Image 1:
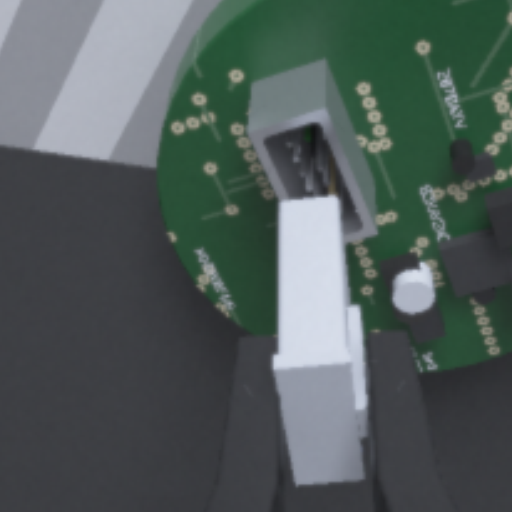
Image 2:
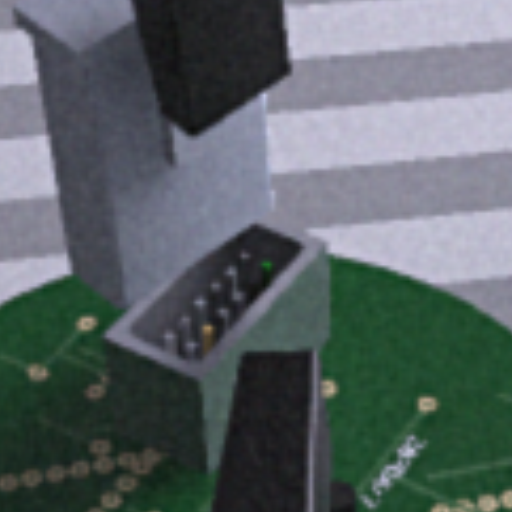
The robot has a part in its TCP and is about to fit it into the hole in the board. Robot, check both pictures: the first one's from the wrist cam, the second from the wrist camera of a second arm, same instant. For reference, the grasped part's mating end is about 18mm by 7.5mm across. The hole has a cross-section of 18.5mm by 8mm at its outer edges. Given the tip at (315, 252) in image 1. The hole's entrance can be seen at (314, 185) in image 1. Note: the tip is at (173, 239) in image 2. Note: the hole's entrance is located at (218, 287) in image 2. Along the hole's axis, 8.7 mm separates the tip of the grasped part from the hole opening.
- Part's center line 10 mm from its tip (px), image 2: (163, 156)
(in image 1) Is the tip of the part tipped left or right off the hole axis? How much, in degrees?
1° left
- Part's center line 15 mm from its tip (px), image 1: (318, 333)
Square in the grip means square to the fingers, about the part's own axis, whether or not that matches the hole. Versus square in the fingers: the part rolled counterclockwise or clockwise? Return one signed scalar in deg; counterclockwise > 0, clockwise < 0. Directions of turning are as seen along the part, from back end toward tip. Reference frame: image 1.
4
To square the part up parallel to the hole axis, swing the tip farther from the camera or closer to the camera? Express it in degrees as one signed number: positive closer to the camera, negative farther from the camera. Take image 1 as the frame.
-2
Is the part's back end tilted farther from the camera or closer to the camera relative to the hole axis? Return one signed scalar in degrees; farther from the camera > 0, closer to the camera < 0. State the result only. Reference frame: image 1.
2
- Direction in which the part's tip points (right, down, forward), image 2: [-0.02, 0.70, 0.72]
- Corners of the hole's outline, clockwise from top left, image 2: (238, 215), (308, 245), (197, 365), (124, 332)
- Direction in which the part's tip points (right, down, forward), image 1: [-0.02, -0.67, 0.74]
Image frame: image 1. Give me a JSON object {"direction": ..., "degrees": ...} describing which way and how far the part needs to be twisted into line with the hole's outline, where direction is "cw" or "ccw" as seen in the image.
{"direction": "ccw", "degrees": 14}
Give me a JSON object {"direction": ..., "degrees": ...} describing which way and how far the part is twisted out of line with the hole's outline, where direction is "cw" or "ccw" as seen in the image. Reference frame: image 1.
{"direction": "cw", "degrees": 14}
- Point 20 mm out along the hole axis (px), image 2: (206, 121)
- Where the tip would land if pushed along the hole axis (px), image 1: (315, 212)
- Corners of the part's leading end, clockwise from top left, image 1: (278, 200), (338, 194), (350, 300), (295, 305)
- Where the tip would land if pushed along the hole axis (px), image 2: (179, 309)
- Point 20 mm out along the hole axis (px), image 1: (314, 281)
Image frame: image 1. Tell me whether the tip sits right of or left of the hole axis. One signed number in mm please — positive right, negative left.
0.2
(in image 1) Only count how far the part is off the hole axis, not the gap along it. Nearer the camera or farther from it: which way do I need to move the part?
Nearer the camera.
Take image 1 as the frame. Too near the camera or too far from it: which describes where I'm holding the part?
Too far from it.
